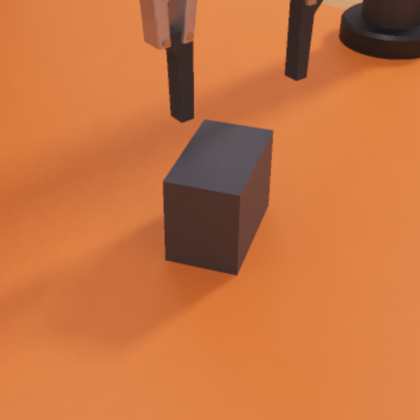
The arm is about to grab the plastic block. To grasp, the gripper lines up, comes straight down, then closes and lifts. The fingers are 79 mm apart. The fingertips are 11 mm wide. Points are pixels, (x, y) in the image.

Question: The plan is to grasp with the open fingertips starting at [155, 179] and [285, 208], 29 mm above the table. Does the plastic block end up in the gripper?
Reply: Yes.
